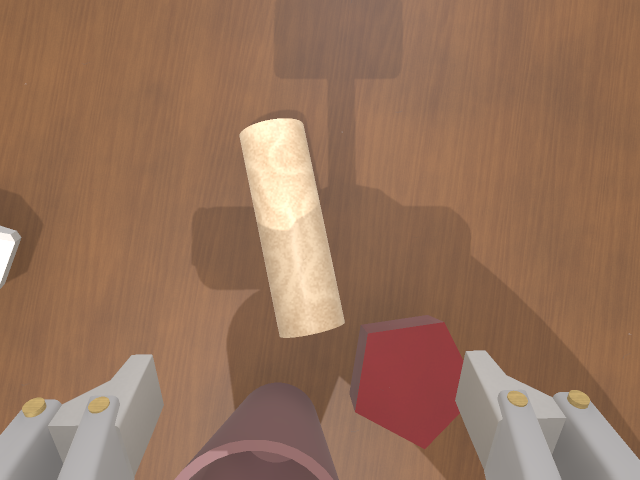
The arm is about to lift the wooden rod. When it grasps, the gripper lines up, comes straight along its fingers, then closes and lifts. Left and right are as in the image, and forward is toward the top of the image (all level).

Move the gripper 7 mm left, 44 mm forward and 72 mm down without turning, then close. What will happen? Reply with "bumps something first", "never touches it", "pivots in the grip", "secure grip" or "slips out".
slips out
